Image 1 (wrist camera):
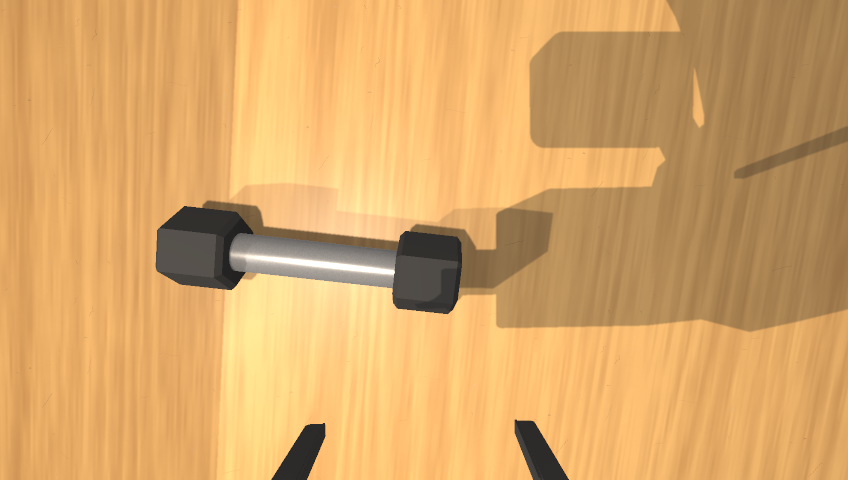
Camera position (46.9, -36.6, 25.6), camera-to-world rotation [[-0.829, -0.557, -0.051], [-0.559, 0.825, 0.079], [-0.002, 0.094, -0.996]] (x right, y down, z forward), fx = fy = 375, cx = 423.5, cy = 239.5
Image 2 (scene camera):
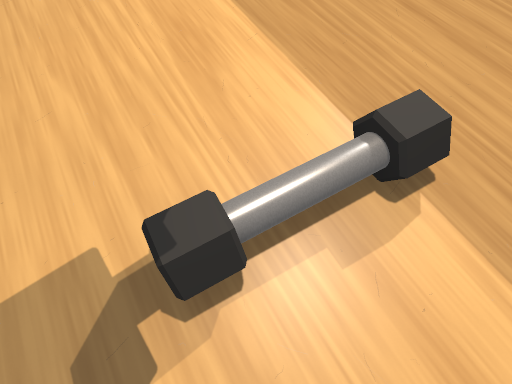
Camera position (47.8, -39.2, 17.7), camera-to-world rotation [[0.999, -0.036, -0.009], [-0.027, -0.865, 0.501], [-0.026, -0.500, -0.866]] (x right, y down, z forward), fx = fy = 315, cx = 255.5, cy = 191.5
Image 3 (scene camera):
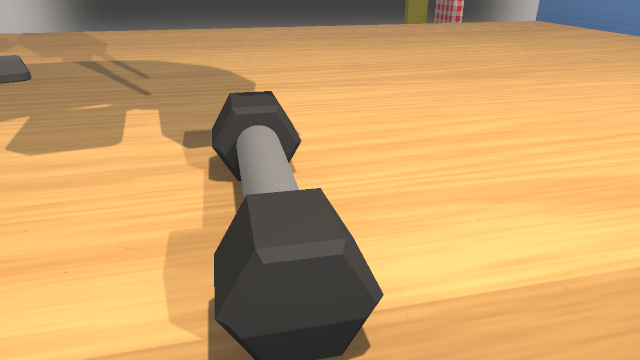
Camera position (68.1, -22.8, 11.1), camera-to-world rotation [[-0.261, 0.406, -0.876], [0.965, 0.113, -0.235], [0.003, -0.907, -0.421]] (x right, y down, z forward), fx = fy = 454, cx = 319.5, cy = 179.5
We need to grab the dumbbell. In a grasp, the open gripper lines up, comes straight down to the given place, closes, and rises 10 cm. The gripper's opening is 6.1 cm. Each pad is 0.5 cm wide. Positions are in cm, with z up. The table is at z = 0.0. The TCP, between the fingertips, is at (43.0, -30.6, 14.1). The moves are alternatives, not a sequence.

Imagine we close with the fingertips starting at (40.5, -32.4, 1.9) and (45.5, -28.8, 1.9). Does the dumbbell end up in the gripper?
No.

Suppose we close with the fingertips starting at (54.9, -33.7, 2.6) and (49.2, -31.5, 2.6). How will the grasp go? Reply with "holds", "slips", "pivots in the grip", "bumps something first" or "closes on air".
bumps something first

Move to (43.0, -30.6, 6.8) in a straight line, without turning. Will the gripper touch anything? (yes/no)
no
